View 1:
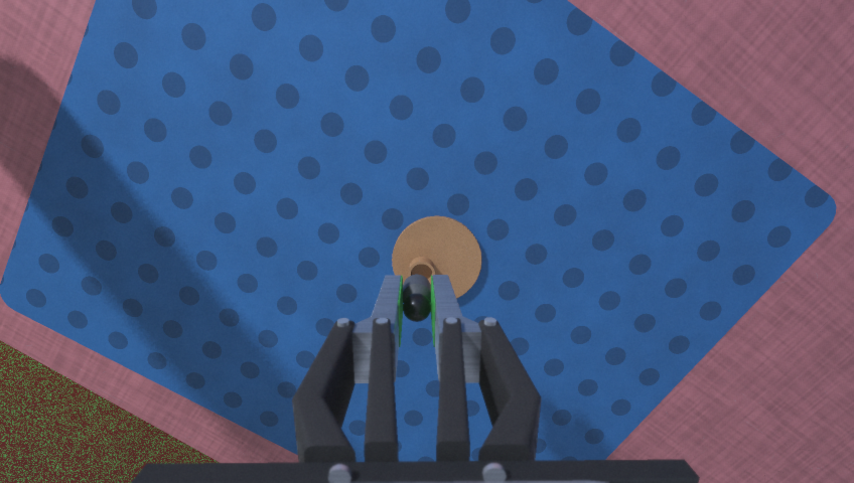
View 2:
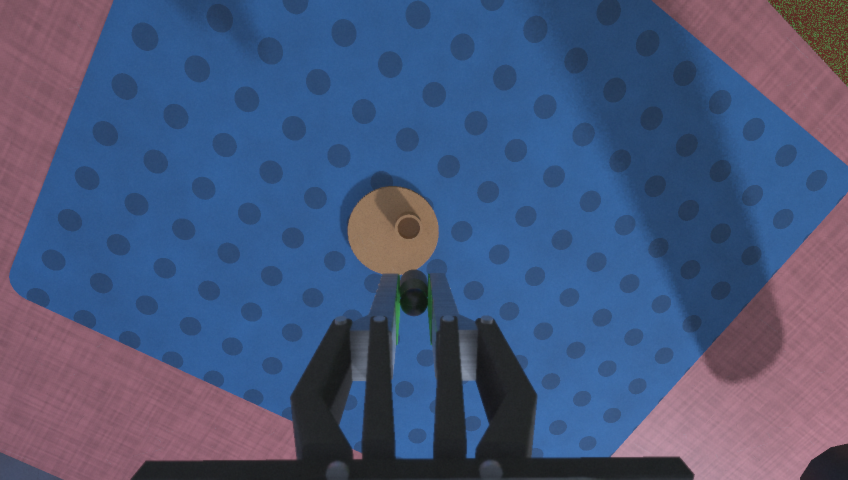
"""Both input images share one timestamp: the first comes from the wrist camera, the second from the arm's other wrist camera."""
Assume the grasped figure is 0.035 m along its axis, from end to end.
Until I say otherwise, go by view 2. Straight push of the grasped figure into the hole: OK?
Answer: Not yet. Swing the grasped figure's tail end 2° right, pivoting on its leading end. Shift the grasped figure 0.0012 m left and 0.0166 m up in the image. Then slide it straight in.
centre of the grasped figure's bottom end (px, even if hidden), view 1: (416, 287)
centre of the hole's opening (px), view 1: (421, 274)
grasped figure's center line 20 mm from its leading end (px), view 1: (416, 301)
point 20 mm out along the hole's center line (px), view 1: (420, 283)
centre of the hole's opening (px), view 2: (408, 228)
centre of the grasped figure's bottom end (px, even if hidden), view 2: (413, 282)
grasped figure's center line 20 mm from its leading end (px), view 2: (413, 295)
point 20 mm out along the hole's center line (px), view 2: (409, 234)
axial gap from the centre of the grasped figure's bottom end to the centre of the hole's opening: 0.0685 m
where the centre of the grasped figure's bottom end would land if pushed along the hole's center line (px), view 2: (410, 249)
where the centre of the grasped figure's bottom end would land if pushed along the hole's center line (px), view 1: (420, 253)
